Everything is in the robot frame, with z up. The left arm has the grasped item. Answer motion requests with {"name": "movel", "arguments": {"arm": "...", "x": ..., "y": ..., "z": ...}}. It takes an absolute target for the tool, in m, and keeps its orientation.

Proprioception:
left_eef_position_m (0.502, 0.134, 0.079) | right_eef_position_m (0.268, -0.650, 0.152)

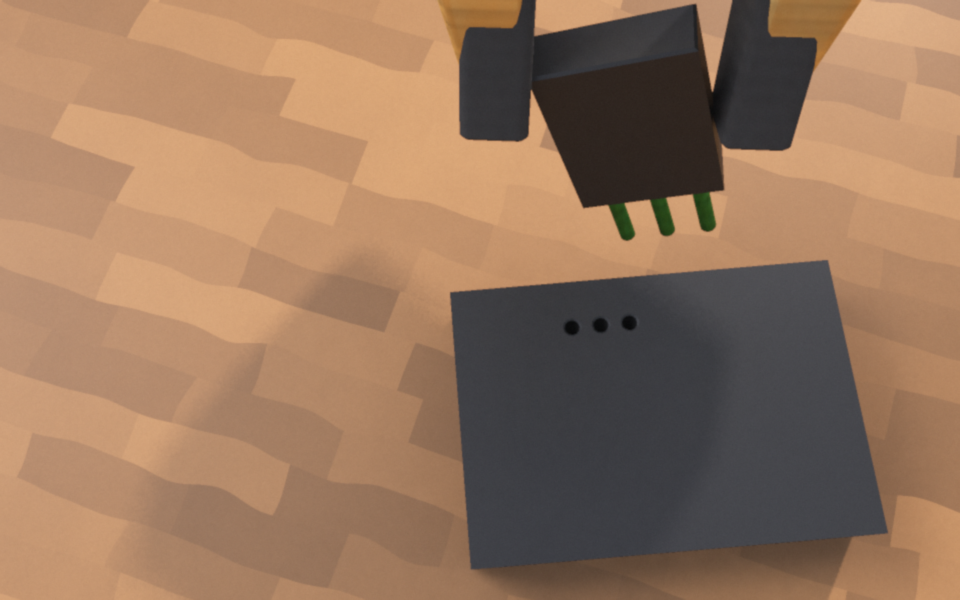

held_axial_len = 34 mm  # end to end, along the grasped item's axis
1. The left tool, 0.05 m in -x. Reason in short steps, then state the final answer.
Now at (0.502, 0.134, 0.079)
Move by (-0.050, 0.000, 0.000)
x: 0.502 - 0.050 = 0.452
y: 0.134 + 0.000 = 0.134
z: 0.079 + 0.000 = 0.079
Final answer: {"name": "movel", "arguments": {"arm": "left", "x": 0.452, "y": 0.134, "z": 0.079}}
